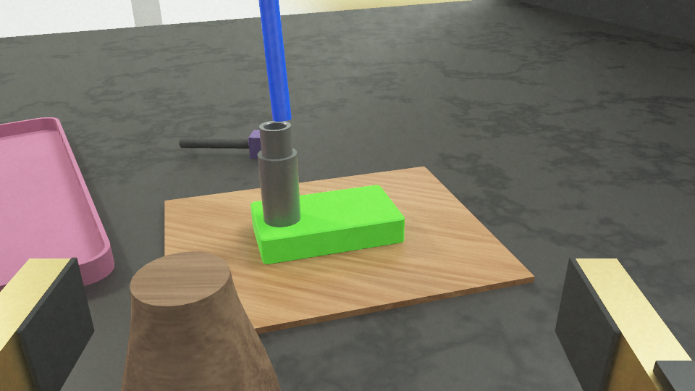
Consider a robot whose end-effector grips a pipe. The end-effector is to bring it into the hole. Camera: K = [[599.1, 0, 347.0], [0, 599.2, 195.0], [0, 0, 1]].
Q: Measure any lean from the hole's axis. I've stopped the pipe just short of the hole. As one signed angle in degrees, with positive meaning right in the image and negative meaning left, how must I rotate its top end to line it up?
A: 2°
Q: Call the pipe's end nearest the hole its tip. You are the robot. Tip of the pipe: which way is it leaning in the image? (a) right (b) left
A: a
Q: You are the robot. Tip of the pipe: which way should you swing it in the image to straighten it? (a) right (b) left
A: b
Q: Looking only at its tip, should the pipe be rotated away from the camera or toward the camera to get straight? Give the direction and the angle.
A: Away from the camera, 6°
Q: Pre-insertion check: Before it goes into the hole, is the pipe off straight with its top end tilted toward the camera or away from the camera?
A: Its top end is tilted 6° away from the camera.
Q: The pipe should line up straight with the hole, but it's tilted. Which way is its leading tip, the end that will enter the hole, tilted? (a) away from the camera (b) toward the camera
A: b
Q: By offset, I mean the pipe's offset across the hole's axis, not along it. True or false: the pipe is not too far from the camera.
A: True
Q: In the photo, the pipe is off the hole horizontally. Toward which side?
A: The right side
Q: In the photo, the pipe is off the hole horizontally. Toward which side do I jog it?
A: The left side
